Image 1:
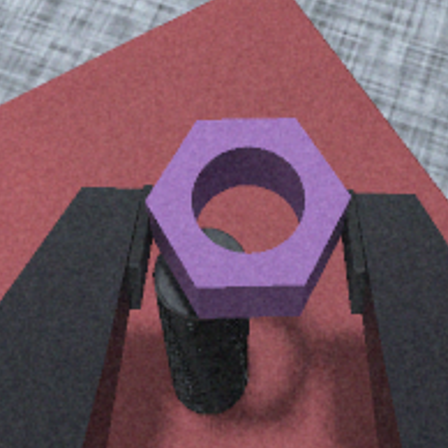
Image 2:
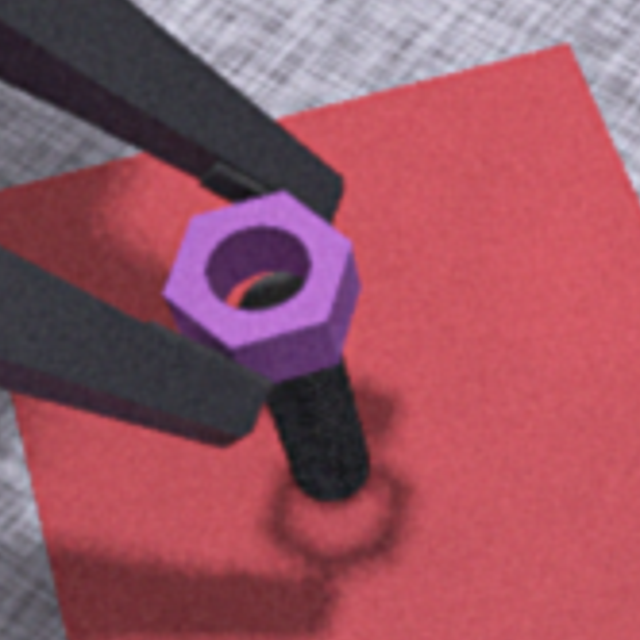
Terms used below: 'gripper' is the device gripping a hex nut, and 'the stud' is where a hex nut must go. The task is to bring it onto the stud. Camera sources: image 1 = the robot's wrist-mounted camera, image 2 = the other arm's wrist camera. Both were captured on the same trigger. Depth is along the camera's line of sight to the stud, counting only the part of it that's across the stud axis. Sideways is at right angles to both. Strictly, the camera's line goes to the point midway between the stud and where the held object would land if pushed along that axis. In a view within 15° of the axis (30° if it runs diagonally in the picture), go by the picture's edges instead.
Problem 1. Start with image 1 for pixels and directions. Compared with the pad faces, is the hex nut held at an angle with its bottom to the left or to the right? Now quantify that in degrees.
0.0°
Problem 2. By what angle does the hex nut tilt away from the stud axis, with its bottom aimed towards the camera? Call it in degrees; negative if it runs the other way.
0.0
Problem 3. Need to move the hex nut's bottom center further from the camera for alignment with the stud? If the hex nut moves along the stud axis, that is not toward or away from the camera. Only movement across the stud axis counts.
no
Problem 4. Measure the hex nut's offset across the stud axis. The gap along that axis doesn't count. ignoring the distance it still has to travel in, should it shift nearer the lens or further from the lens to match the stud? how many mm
nearer the lens, 1.5 mm
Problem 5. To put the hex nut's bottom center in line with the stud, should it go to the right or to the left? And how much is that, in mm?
left, 5.4 mm
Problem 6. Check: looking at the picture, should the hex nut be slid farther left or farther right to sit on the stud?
Farther left
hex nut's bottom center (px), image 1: (247, 234)
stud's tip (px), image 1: (202, 271)
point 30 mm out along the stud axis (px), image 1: (194, 161)
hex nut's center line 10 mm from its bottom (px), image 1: (248, 199)
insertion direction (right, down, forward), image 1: [-0.02, 0.58, 0.81]
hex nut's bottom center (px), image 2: (273, 314)
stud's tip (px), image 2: (282, 307)
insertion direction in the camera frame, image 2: [-0.05, 0.48, 0.87]
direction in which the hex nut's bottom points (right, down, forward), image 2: [-0.05, 0.48, 0.87]
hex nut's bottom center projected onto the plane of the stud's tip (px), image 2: (283, 344)
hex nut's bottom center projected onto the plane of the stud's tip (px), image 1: (247, 257)
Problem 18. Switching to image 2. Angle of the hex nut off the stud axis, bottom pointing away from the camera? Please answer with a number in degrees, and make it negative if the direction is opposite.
0.0
